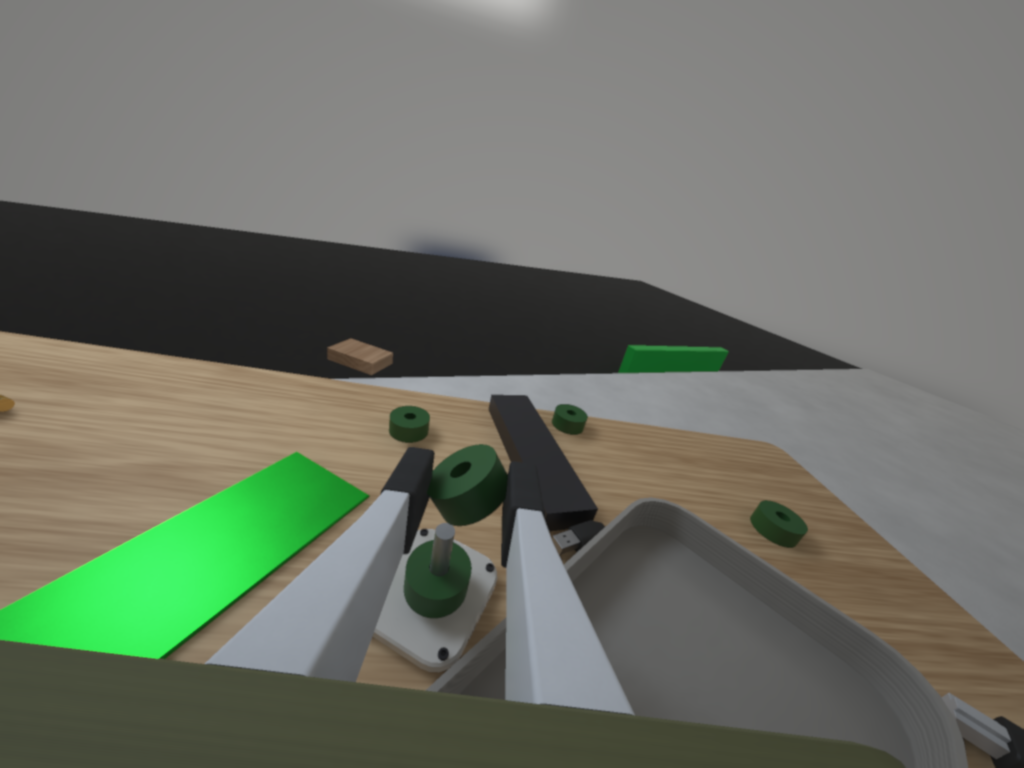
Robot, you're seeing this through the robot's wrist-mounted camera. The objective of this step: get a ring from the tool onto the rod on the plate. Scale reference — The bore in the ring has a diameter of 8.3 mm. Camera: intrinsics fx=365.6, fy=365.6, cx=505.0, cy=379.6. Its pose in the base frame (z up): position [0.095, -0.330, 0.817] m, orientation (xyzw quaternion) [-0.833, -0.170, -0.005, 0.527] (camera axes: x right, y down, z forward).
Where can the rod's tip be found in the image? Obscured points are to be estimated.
x=445, y=531
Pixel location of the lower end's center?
x=476, y=496
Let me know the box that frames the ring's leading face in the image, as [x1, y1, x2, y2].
[442, 469, 510, 527]
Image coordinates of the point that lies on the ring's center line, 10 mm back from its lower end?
x=464, y=475
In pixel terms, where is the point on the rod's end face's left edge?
x=435, y=529
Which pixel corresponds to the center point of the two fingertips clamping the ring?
x=469, y=481
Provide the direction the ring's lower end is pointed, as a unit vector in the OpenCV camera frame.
[0.40, 0.84, 0.36]
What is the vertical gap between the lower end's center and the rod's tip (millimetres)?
22 mm
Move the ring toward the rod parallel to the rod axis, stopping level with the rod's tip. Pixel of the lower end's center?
x=467, y=537
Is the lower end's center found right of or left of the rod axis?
Right
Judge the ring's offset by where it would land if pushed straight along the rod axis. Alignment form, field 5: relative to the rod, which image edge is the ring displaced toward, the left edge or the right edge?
Right edge
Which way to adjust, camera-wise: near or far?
Far.
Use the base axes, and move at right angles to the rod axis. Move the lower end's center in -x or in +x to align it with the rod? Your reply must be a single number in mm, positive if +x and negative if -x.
-9
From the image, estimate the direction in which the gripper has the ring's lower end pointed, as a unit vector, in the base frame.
[0.56, 0.10, -0.82]
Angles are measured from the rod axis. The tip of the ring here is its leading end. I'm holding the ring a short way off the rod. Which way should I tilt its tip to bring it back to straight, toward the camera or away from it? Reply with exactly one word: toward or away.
away
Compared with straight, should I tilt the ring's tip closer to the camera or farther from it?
Farther from the camera.
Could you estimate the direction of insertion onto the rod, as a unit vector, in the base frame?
[0.00, 0.00, -1.00]
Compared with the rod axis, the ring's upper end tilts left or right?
Left
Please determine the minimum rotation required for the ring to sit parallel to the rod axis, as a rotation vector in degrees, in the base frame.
[-6, 34, 0]
